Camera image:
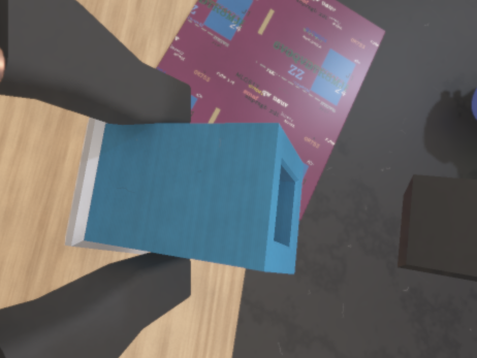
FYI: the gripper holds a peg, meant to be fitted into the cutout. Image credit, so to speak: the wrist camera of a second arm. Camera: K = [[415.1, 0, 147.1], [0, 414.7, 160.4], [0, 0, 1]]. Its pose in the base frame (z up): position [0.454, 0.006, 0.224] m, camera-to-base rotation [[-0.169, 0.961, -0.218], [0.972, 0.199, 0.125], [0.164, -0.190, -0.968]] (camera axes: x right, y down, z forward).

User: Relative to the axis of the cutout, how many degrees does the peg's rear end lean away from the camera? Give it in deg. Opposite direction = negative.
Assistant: 1
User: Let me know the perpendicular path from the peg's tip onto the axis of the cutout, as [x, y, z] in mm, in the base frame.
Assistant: [-2.0, 3.8, -5.0]
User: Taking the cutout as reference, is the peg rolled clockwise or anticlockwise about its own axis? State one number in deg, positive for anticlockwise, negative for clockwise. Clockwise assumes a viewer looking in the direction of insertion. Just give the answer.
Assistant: 0
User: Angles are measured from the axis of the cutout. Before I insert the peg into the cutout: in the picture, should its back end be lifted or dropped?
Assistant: Lifted
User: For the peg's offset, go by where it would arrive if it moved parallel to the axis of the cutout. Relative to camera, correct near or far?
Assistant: Far
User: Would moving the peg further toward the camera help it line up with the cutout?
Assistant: No
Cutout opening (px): (287, 207)
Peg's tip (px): (404, 225)
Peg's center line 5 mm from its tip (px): (442, 230)
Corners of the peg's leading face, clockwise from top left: (413, 174), (406, 264), (397, 267), (403, 195)
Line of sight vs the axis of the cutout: 80°
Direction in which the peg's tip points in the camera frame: [-0.87, -0.09, 0.48]
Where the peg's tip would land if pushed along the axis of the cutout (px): (280, 212)
